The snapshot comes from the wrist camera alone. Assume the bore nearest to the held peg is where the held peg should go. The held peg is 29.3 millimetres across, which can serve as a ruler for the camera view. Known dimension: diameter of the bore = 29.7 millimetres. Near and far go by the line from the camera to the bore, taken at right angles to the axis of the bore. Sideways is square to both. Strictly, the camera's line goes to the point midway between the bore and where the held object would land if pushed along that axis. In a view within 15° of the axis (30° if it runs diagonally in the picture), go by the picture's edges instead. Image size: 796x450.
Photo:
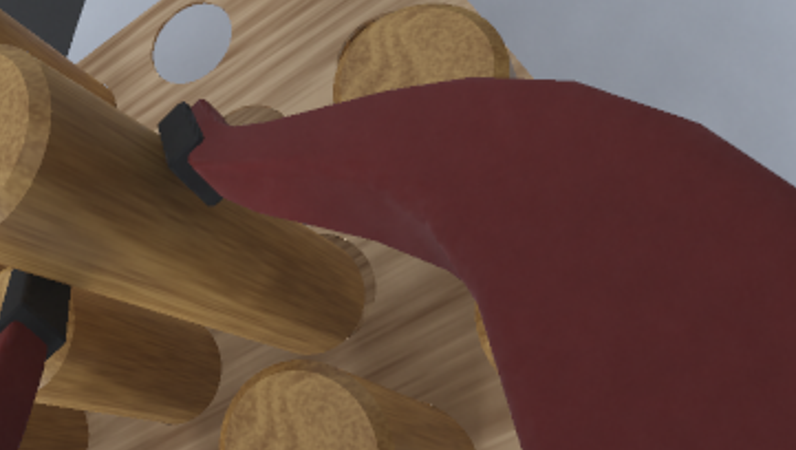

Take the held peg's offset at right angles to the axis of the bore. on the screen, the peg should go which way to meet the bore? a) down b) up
b
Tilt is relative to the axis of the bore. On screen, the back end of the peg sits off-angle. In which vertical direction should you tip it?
Up
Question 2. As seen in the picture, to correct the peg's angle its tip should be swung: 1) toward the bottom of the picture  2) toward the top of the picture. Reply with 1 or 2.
1
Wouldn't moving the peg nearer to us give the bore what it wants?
No
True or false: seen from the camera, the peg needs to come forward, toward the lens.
False
